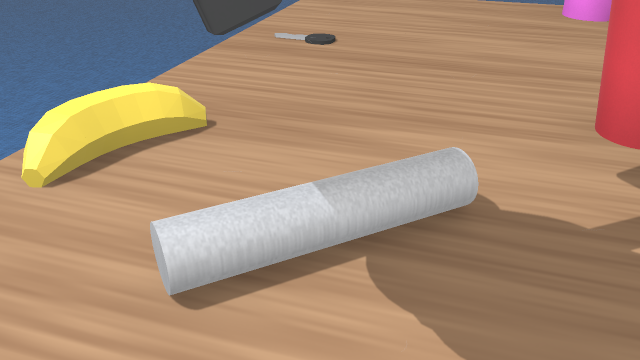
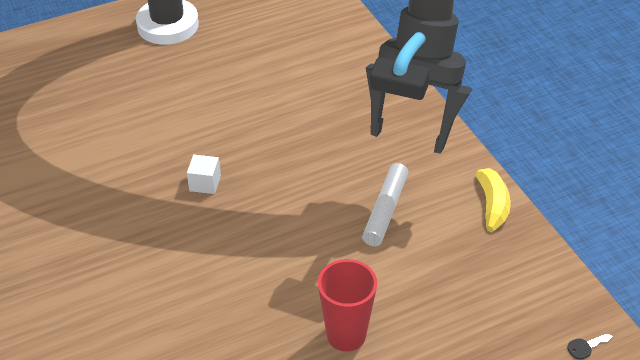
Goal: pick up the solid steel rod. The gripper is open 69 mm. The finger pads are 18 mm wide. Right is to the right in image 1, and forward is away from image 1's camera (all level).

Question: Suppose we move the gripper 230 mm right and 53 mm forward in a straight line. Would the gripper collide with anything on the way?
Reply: Yes
